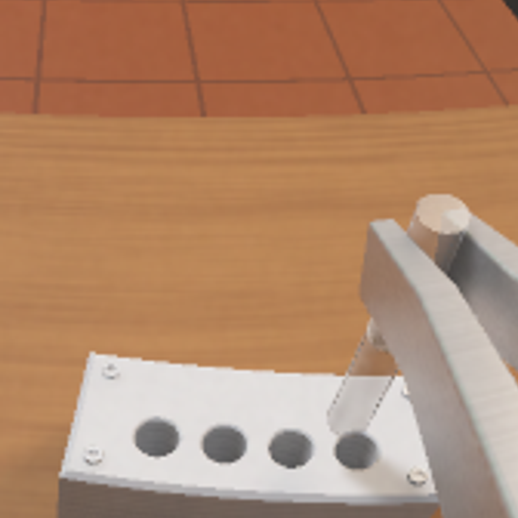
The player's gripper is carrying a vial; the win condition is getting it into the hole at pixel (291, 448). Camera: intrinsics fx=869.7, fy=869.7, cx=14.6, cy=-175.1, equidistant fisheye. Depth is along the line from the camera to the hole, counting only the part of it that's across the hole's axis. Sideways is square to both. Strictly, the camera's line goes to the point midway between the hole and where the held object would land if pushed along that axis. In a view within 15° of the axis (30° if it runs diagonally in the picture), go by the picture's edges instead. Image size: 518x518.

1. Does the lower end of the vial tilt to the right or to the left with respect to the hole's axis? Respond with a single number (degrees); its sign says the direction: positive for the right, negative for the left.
-1.1
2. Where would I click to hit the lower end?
(346, 421)
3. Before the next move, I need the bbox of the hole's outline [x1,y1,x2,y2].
[269, 430, 313, 466]
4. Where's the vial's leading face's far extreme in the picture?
(353, 406)
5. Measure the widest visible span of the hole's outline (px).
45 px
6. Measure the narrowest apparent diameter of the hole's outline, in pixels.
37 px
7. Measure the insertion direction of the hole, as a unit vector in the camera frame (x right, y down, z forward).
[0.01, 0.94, 0.33]
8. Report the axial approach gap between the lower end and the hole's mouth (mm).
10 mm
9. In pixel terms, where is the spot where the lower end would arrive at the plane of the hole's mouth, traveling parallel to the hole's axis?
(334, 446)
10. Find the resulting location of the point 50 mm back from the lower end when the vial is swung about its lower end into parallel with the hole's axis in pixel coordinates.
(419, 256)
